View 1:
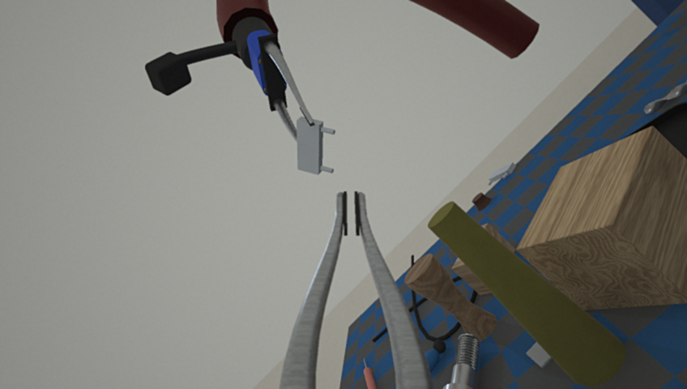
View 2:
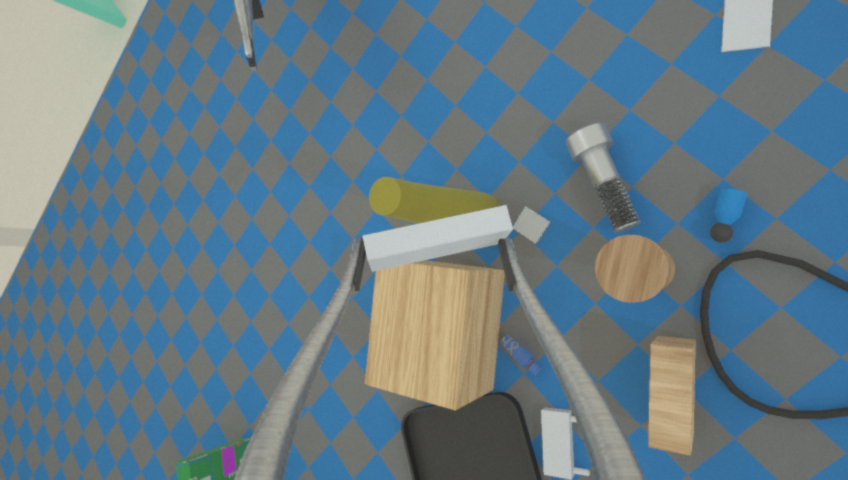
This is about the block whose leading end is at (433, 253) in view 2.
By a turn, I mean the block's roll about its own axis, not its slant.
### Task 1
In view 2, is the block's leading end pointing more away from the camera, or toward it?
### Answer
away
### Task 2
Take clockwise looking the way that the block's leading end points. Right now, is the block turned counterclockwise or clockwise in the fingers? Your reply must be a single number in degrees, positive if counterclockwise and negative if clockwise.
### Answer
13
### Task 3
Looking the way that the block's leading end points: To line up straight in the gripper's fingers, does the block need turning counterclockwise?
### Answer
no
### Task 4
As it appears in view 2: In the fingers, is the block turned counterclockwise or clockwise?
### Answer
counterclockwise
